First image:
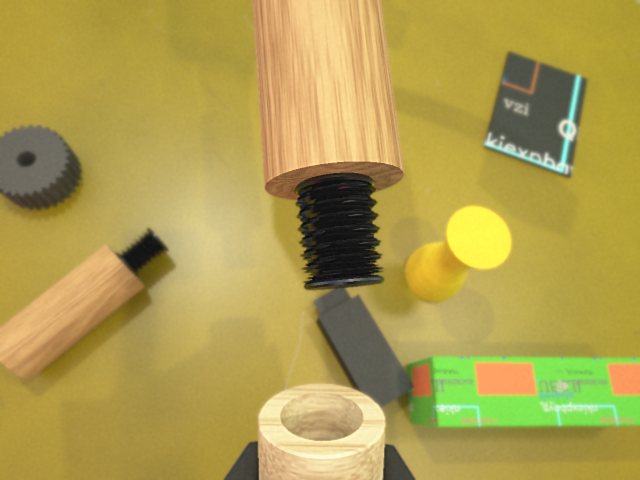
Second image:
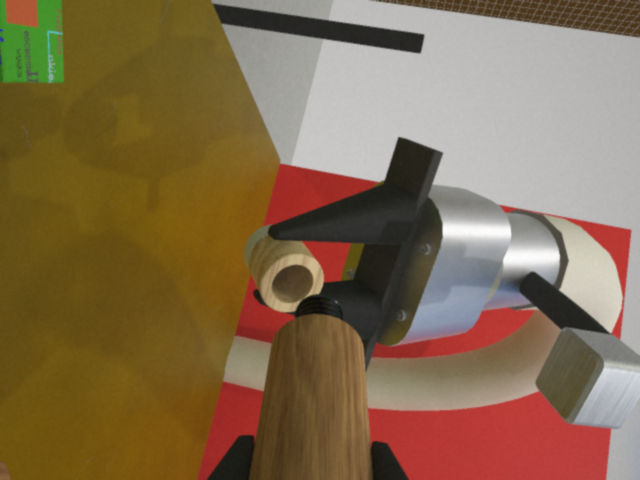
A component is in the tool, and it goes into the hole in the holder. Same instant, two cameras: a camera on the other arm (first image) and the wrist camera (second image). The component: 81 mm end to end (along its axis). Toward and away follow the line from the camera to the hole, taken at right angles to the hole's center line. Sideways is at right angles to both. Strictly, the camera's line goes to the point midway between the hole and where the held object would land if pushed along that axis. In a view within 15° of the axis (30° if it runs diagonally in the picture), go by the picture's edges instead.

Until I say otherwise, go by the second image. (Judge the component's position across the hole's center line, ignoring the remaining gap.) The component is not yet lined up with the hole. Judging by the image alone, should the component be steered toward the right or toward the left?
Toward the left

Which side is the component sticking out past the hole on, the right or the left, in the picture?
right

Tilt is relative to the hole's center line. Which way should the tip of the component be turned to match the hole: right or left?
Left

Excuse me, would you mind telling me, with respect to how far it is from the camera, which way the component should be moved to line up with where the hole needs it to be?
Farther from the camera
